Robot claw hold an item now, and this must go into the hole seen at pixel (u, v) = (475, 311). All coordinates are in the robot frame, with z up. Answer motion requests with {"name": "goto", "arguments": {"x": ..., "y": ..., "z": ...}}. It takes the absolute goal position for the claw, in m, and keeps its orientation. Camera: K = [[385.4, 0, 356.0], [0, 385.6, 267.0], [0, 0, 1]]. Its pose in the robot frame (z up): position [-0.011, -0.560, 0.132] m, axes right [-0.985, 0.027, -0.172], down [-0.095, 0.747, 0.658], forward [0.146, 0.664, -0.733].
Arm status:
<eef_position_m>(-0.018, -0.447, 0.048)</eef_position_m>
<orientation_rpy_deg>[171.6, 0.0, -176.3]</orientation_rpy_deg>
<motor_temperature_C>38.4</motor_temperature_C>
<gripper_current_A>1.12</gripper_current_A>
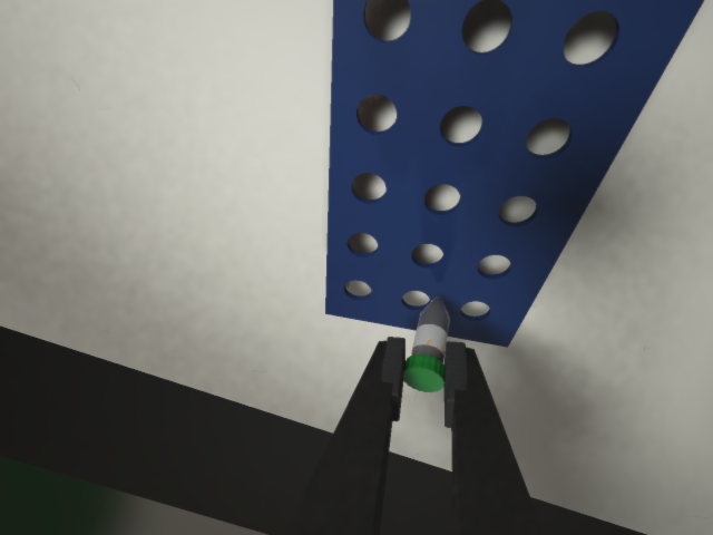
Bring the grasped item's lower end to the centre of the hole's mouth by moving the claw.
{"name": "goto", "arguments": {"x": -0.034, "y": -0.438, "z": 0.044}}

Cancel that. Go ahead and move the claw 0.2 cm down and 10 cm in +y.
{"name": "goto", "arguments": {"x": -0.018, "y": -0.347, "z": 0.046}}
